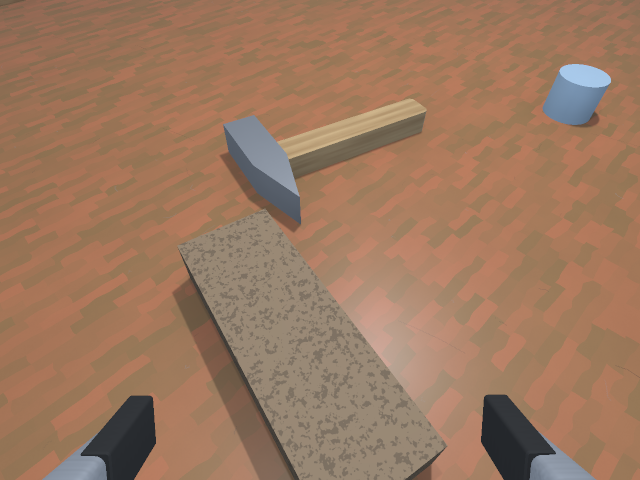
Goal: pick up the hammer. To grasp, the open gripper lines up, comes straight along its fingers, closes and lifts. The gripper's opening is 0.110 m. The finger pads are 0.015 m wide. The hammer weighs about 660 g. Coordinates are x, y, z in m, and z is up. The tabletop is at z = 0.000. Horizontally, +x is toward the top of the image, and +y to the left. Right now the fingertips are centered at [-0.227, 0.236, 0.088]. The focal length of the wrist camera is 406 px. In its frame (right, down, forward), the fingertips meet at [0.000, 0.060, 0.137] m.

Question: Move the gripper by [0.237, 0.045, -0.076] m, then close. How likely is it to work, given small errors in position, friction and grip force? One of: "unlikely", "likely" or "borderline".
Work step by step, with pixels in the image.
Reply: Open fingertips: [202, 159] and [330, 159]
Their height above the table: 0.012 m
Way in: clear.
The fingers overlap it by 0.036 m from their tips.
Width at the pads: 0.061 m
Once gripped, the pads press on it about 10° from head-on.
Weight: about 660 g
Center of mass: [270, 159]
The pads can hold that.
Answer: likely
